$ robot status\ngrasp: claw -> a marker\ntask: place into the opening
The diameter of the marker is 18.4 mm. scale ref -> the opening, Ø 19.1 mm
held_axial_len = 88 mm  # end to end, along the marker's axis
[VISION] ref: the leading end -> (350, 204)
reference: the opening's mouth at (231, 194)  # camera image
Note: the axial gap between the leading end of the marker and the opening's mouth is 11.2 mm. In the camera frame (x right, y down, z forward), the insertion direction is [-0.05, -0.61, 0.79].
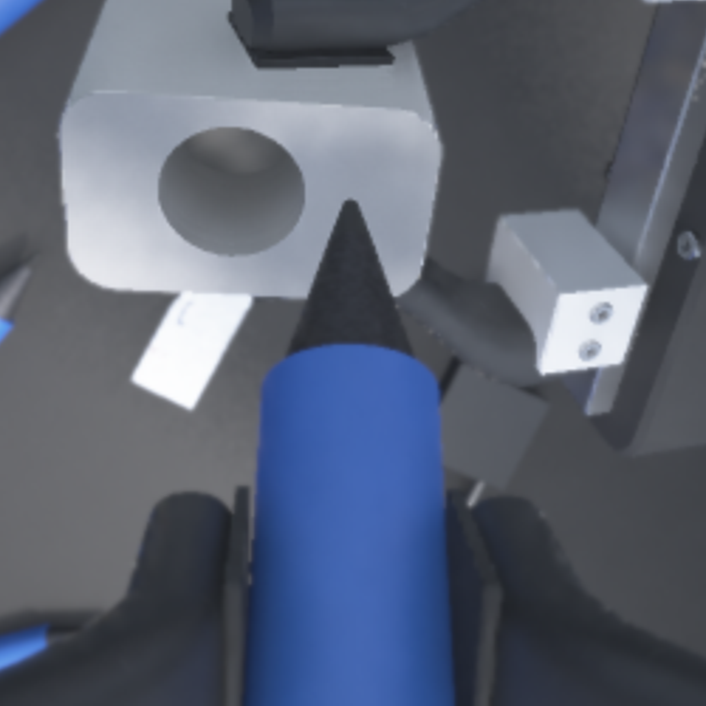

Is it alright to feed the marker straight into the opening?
No. Swing the marker's rear end 3.0 deg right and 18.4 deg closer to the camera, pivoting on its leading end. Shift the marker 14.7 mm left and 4.7 mm farther from the camera. Then push it straight in.
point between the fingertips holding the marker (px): (345, 570)
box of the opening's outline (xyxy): [158, 126, 305, 256]
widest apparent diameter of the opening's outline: 148 px
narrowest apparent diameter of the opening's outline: 128 px
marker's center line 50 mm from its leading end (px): (348, 618)
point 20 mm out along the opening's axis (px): (225, 281)
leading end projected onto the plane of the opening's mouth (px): (345, 160)
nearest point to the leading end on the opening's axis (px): (228, 240)
